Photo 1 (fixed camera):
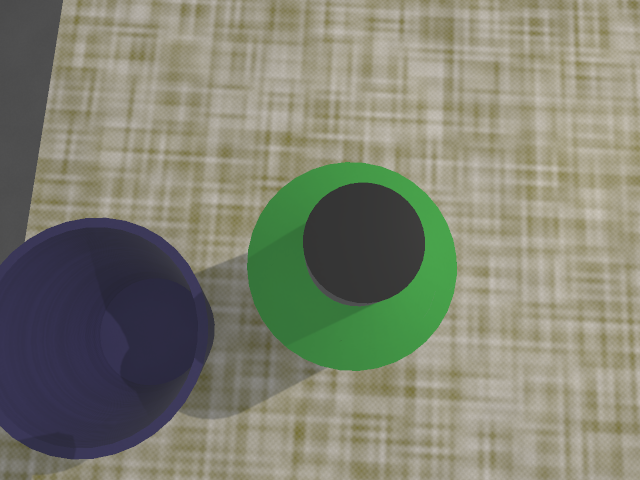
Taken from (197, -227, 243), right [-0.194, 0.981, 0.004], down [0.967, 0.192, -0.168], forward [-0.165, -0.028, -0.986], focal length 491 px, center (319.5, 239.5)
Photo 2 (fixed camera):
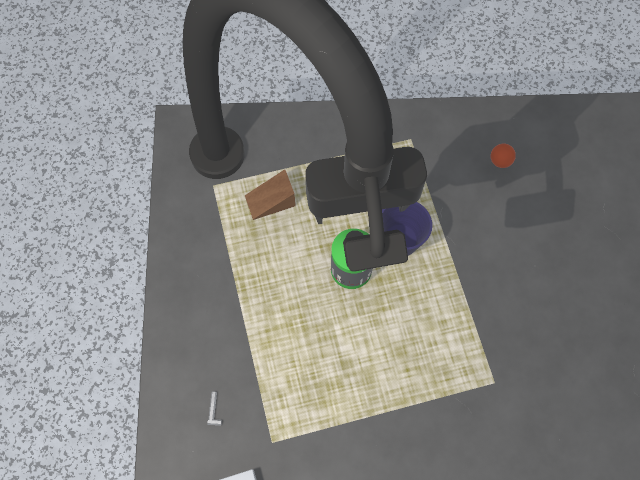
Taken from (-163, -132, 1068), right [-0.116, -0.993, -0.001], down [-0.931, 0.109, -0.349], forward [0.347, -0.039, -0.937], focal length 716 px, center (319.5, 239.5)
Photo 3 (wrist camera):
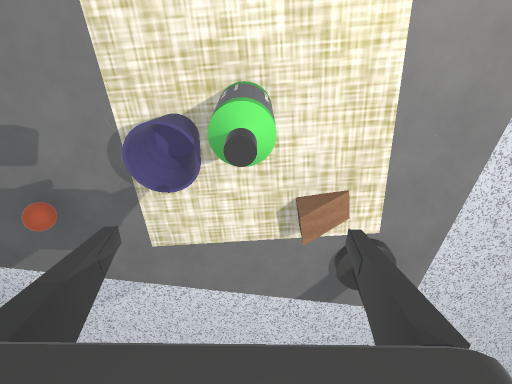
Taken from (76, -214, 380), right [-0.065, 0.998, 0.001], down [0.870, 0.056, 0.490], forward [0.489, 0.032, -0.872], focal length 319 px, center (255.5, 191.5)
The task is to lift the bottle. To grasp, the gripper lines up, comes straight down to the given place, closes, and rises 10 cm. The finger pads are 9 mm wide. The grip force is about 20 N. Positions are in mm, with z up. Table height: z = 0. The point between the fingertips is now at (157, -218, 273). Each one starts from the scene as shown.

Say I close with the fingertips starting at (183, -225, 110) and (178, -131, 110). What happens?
A finger hits the bottle on the way in.

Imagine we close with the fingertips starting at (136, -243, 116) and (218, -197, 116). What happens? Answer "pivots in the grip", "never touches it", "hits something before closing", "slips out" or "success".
success

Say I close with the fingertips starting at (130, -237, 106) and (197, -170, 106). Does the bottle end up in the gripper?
No

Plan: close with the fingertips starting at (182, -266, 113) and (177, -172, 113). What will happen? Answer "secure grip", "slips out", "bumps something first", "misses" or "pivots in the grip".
secure grip

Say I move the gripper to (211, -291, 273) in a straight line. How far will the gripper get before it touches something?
All the way

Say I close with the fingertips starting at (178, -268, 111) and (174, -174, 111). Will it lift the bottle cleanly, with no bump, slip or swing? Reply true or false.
true

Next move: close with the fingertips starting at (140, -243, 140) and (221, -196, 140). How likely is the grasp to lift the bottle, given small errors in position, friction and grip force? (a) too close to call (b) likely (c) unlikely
c

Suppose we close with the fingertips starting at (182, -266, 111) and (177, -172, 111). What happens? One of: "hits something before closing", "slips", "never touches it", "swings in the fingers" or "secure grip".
secure grip

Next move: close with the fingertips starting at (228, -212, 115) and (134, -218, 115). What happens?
It's held firmly, and lifts cleanly.

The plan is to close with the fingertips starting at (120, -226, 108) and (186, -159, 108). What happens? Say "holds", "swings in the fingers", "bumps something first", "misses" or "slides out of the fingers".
misses

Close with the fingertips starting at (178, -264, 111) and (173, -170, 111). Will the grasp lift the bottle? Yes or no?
Yes

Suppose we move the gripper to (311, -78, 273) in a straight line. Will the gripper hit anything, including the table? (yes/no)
no
